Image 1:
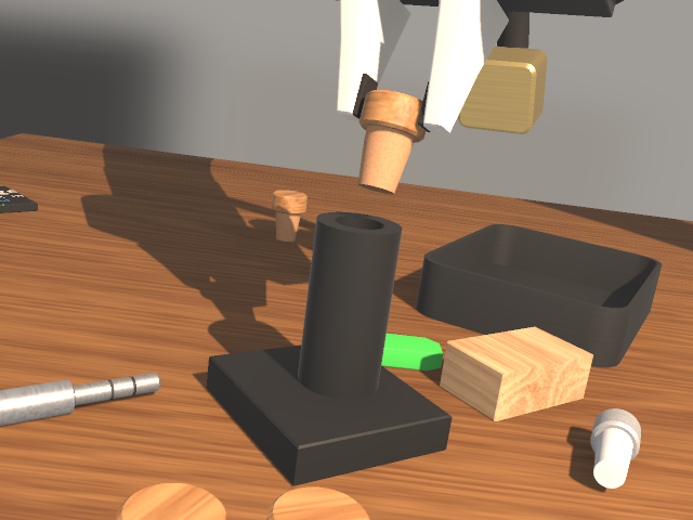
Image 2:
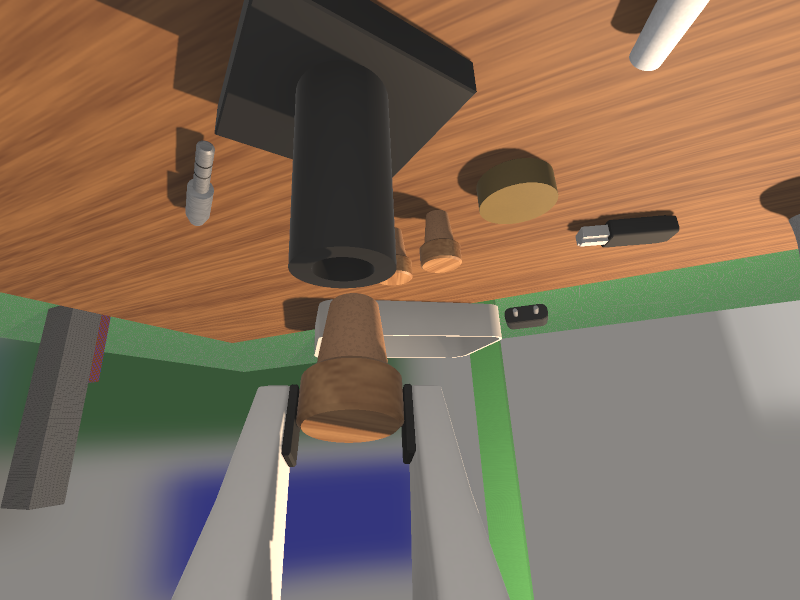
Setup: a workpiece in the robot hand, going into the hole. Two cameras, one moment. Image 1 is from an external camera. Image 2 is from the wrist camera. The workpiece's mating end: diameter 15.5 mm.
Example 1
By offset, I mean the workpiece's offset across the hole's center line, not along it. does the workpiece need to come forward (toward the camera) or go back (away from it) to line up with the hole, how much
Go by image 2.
back, 3.1 mm
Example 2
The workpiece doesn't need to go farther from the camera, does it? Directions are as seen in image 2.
Yes, it does.
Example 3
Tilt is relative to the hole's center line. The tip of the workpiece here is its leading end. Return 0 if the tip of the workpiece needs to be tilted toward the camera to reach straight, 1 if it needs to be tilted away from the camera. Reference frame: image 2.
0
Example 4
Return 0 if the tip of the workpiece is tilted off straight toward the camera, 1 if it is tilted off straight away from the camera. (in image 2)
1
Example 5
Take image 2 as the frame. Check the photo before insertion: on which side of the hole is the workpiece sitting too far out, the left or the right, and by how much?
The right, 2.7 mm
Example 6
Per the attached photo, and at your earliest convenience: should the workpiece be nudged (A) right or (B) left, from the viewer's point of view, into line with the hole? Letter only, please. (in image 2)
B
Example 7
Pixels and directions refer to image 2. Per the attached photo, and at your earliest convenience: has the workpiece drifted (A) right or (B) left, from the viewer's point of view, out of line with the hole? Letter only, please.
A
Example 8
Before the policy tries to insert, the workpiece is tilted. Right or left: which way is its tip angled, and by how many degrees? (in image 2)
Right, 2.2 degrees
